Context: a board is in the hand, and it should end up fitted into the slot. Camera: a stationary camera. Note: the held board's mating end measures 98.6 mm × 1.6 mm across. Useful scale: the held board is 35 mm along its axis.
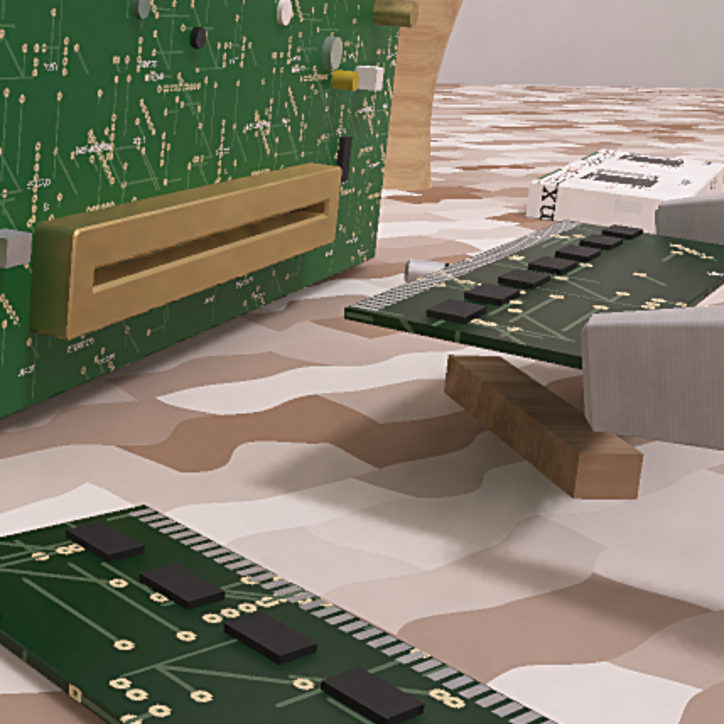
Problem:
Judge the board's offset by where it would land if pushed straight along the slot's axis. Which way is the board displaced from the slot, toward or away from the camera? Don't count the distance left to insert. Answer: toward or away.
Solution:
toward

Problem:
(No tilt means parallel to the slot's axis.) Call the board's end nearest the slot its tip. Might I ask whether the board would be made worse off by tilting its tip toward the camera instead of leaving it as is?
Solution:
No

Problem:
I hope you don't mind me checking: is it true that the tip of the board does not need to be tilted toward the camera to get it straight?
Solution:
No

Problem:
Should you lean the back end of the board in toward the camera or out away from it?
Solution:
away

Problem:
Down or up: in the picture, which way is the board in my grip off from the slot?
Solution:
up

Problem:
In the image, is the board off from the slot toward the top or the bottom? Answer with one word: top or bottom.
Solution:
top
